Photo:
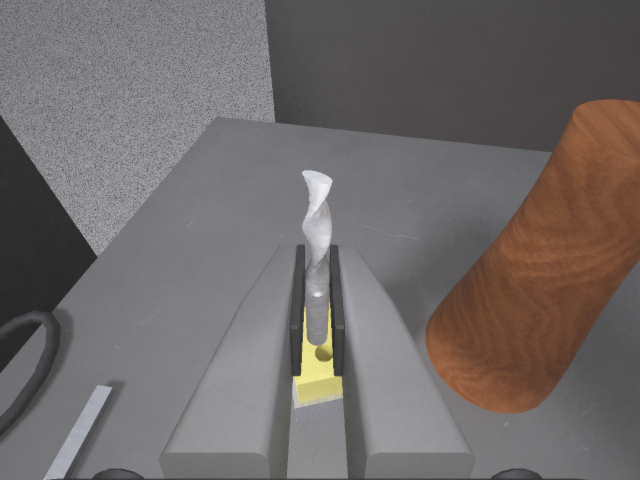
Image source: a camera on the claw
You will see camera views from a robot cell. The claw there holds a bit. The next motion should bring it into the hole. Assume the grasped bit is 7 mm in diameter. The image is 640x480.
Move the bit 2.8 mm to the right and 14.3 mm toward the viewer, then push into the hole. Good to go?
No. That move goes the wrong way. Shift the bit 2.8 mm to the right and 14.3 mm away from the viewer. Then guide it straight in.
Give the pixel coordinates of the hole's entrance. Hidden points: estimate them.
(324,353)
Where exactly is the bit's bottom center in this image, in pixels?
(317,337)
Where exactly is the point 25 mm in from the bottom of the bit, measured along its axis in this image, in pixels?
(317,294)
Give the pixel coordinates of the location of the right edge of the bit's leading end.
(325,337)
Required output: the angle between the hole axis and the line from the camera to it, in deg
26
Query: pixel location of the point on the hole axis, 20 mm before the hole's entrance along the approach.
(324,330)
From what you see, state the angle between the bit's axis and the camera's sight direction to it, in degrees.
28
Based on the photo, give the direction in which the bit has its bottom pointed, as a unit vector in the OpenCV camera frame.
[0.00, 0.69, 0.72]
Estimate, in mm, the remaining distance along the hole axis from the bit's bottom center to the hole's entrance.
41.4 mm
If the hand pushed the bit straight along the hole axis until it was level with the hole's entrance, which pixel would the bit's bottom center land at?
(317,385)
